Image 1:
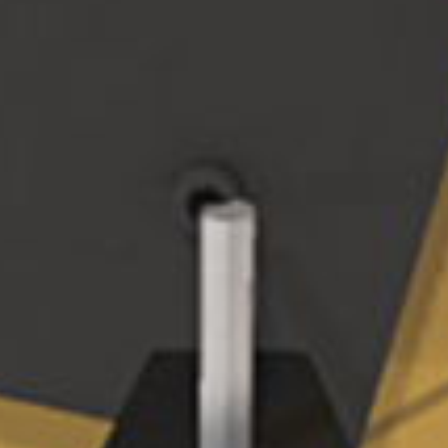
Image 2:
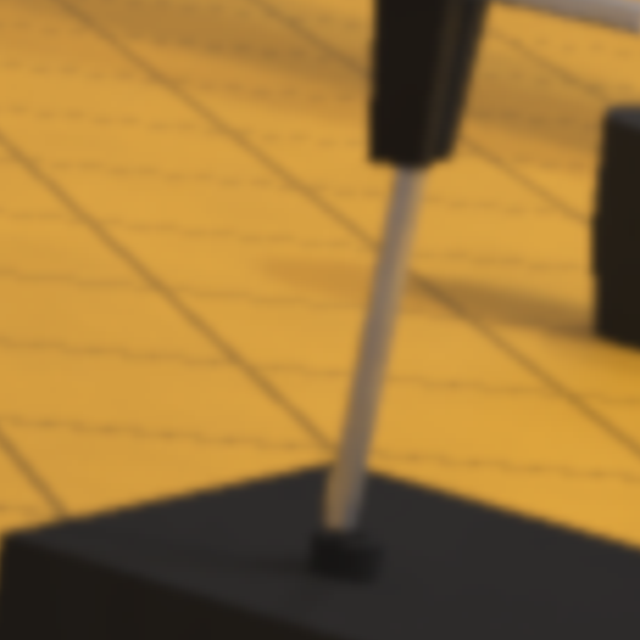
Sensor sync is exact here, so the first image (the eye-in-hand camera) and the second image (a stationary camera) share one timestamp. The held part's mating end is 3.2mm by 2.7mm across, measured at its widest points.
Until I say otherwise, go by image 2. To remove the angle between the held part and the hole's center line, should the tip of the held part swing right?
Yes
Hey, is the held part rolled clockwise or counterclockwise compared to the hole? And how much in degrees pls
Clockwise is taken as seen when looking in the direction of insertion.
Hard to tell from this view: probably between 12 deg clockwise and 18 deg counterclockwise. A closer look or another angle would help.
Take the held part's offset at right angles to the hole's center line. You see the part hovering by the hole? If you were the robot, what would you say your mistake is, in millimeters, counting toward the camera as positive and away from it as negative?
+3 mm
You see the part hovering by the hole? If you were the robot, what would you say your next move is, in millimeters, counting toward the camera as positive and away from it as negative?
-3 mm
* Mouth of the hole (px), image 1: (205, 205)
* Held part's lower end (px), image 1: (239, 215)
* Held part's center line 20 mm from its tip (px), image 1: (235, 300)
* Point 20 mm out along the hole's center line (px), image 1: (200, 298)
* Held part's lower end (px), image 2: (337, 527)
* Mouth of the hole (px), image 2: (349, 534)
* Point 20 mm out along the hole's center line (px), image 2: (383, 324)
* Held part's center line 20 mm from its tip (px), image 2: (380, 317)
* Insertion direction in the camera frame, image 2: [-0.12, 0.97, 0.23]
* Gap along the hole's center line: 1 mm
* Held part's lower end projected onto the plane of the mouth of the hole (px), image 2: (335, 539)
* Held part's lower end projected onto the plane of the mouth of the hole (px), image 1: (239, 210)
